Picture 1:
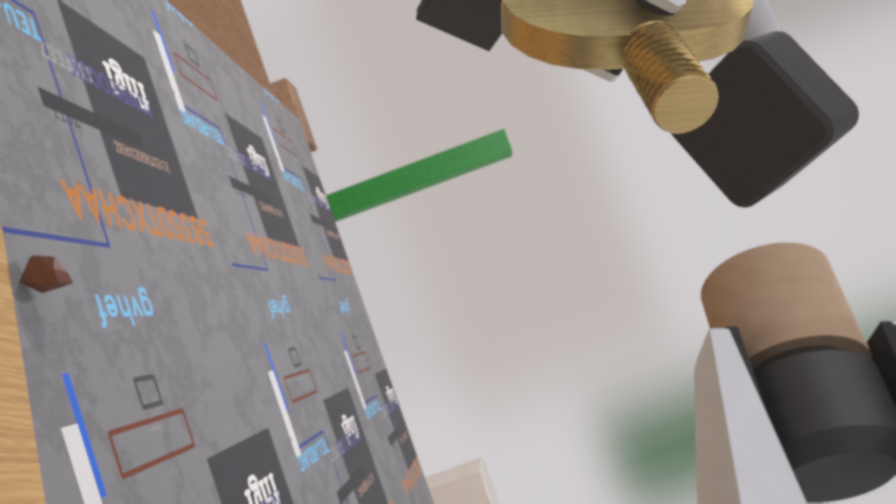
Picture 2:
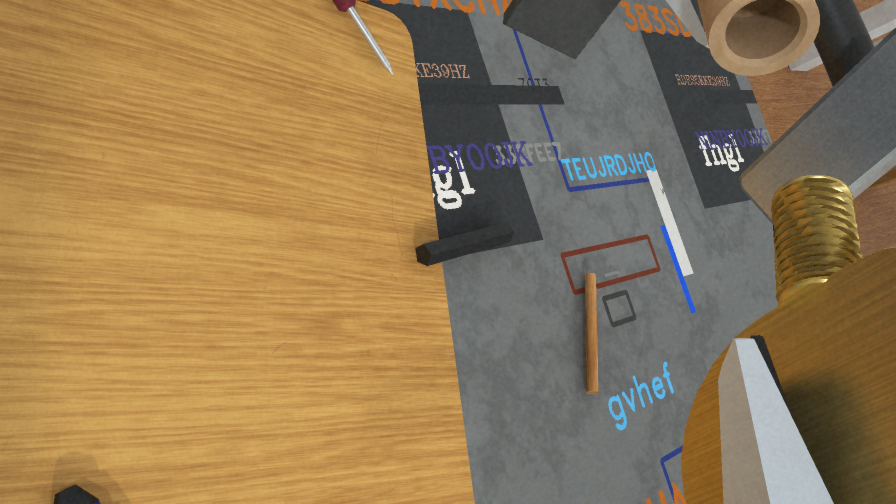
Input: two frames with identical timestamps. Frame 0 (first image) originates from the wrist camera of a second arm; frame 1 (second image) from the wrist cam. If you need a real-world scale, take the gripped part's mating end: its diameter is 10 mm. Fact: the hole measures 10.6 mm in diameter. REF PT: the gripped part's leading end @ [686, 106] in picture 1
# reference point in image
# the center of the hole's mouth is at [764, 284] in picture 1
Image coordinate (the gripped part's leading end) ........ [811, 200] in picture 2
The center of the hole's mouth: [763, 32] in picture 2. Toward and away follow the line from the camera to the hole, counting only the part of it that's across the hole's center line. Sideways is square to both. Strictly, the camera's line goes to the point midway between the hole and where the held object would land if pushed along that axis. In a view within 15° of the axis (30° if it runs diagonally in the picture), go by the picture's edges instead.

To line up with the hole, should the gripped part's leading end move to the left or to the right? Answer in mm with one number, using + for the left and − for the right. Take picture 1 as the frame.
-1.5
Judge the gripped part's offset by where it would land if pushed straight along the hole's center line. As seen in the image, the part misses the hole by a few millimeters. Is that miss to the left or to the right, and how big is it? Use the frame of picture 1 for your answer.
To the left, 1.5 mm
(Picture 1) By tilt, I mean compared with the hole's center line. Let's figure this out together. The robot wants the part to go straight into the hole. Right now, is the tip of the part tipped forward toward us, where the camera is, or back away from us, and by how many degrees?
Forward toward us, 4 degrees.
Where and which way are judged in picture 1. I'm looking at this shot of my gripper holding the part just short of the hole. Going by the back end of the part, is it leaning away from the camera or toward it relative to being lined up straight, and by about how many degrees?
Away from the camera, 4°
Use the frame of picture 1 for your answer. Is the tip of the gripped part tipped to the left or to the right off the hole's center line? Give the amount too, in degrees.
7 degrees right
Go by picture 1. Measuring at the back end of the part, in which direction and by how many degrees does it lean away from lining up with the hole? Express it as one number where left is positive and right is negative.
+7°
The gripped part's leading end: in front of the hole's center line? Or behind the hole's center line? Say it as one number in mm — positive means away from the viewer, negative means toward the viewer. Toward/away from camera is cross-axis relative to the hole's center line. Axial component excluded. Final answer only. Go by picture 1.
-6.3
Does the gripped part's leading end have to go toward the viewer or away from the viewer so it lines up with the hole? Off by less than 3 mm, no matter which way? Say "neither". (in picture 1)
away
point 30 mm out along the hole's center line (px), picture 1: [705, 127]
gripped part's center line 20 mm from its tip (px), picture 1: [644, 40]
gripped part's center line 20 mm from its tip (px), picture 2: [823, 323]
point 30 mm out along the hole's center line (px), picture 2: [809, 171]
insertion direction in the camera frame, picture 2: [0.06, -0.75, 0.65]
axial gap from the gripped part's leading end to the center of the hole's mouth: 29.0 mm
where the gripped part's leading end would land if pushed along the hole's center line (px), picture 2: [768, 66]
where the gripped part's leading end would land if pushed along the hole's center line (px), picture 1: [741, 259]
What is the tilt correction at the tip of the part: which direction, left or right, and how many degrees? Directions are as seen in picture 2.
Left, 8°
